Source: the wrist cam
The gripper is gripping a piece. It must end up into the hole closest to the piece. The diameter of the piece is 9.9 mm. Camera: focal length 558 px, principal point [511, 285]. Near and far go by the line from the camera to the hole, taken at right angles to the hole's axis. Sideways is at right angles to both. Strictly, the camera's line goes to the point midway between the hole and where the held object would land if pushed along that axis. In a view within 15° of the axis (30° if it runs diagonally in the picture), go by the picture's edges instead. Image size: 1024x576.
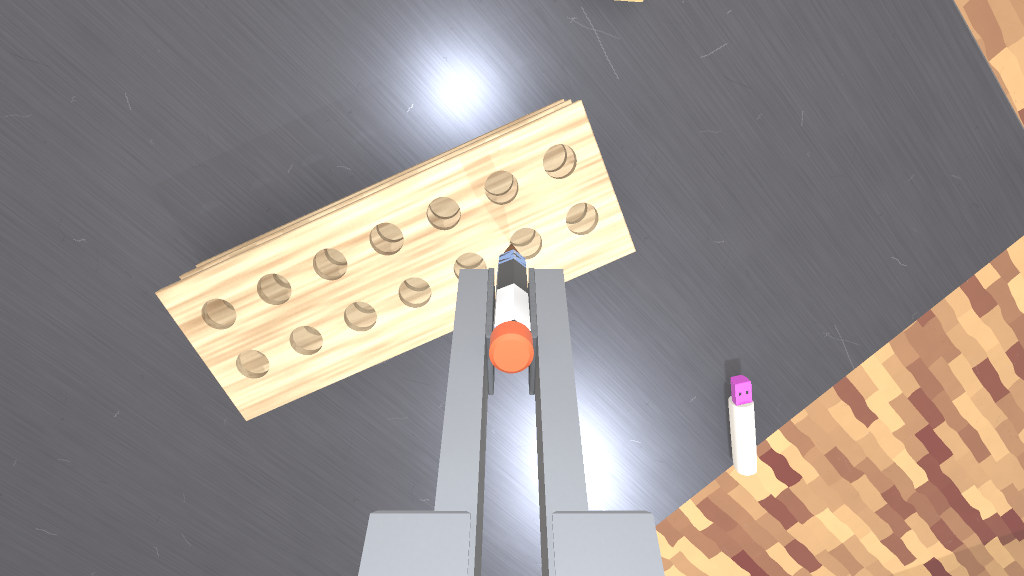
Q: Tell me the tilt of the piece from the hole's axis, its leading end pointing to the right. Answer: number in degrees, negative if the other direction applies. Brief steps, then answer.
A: Leading end at [511, 245]
50 mm back along its center line: [511, 295]
If it were straight, that would be at [528, 291]
The difference has a component of 17.2 px to the left
At about 3.58 px/mm, that's 17.2 / 3.58 = 4.8 mm
Its back end leans asin(4.8 / 50) = 6° that way, so its leading end points to the right
=> +6
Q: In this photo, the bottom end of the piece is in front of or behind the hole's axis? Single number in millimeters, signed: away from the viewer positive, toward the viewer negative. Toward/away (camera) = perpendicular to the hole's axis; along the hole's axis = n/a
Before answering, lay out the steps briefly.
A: Leading end at [511, 245], hole at [525, 243]
Gap along the axis ≈ 1.6 mm
Pushed straight in, it lands at [511, 244]
Its miss has a component of 5.4 px toward the viewer
Scale that way ≈ 2.63 px/mm
Offset = 5.4 / 2.63 = 2.1 mm
=> -2.1
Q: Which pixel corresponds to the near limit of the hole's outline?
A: [519, 229]
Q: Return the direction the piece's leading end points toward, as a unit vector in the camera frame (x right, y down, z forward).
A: [0.00, -0.35, 0.94]
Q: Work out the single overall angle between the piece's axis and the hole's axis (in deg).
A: 6°
